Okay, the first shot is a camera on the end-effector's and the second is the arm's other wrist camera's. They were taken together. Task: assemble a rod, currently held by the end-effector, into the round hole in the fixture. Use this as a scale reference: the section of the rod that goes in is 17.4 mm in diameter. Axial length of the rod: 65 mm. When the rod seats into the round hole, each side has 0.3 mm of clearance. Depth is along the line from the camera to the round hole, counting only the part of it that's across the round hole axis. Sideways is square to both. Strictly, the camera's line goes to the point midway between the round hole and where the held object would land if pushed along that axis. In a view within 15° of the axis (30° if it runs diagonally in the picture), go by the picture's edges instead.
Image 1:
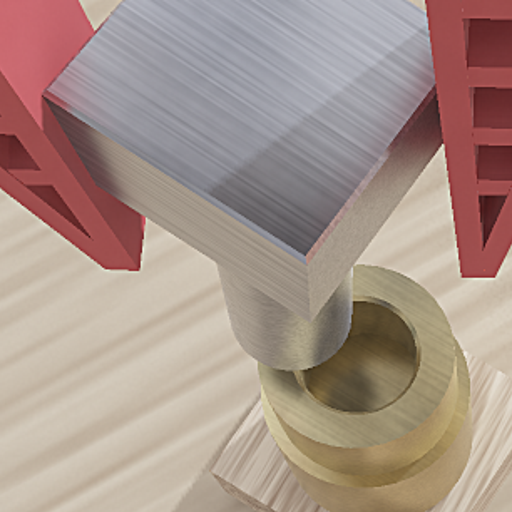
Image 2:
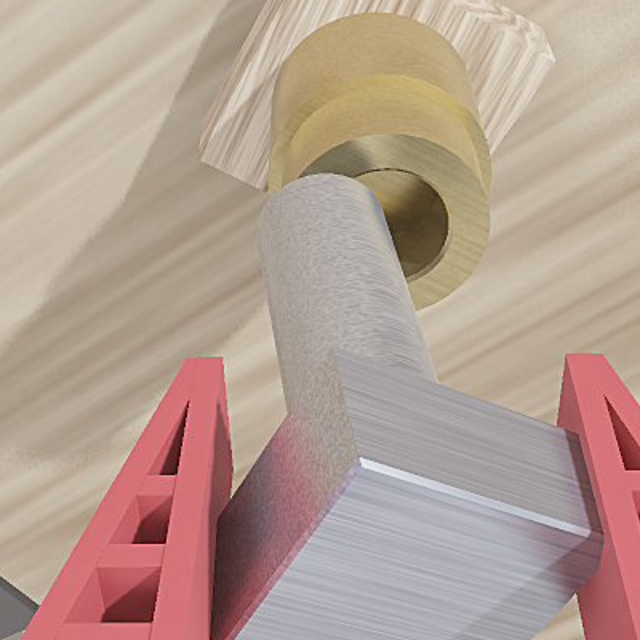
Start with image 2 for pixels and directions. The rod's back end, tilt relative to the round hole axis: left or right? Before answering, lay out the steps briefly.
Tip at (320, 230)
50 mm back along its center line: (386, 493)
If it were straight, that would be at (327, 484)
The difference has a component of 57.6 px right
At about 9.72 px/mm, that's 57.6 / 9.72 = 5.9 mm
Its back end leans asin(5.9 / 50) = 7° that way, so its tip points left
Answer: Right
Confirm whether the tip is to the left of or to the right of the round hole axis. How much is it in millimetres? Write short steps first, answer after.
Tip at (320, 230), round hole at (385, 230)
Gap along the axis ≈ 5.9 mm
Pushed straight in, it lands at (320, 208)
Its miss has a component of 63.5 px left
Scale that way ≈ 7.18 px/mm
Offset = 63.5 / 7.18 = 8.8 mm
Answer: 8.8 mm left
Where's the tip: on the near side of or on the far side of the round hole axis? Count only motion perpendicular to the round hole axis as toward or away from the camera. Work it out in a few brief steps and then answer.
Image 2: tip at (320, 230), round hole at (385, 230)
Image 1: tip at (291, 313), round hole at (356, 354)
Let g be the gap along the axis, d the offset away from image 2's camera, and s the offset to the right in image 2
s ≈ -8.8 mm
In image 2 it looks -0.9 mm out along the axis: 0.52 g + 0.86 d + 0.04 s = -0.9
In image 1 it looks 8.1 mm out along the axis: 0.39 g - 0.89 d - 0.24 s = 8.1
Solving: g = 5.8 mm, d = -4.2 mm
Answer: Near side
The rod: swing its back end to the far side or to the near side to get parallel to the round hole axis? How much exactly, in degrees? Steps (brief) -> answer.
If it were straight, the rod would be seen about 31° from end-on
It's seen about 34° from end-on
Its back end leans 34 - 31 = 3° to the far side, so its tip points to the near side
Answer: 3 degrees to the near side
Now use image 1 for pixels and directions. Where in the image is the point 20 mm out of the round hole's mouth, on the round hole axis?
(340, 298)
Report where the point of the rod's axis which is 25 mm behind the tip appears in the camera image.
(283, 241)
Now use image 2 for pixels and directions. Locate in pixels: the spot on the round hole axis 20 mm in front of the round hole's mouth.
(394, 311)
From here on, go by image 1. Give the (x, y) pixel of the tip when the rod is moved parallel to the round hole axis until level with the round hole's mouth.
(297, 329)
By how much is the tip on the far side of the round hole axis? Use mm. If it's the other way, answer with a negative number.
6.7
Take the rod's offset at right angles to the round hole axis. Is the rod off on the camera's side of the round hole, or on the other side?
the other side
